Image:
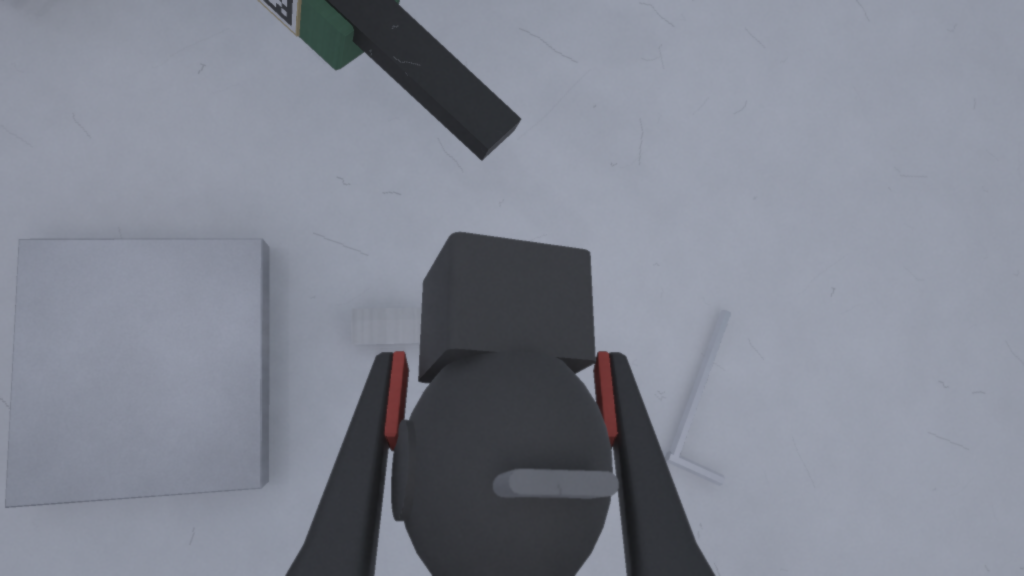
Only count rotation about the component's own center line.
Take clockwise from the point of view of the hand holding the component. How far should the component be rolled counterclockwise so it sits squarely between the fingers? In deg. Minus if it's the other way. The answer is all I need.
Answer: 18
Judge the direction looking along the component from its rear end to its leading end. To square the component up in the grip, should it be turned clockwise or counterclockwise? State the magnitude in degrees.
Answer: 18° counterclockwise
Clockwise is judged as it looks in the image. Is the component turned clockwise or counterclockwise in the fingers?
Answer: Clockwise
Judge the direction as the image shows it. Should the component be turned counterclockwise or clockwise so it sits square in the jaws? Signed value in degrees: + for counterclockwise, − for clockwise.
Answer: 18
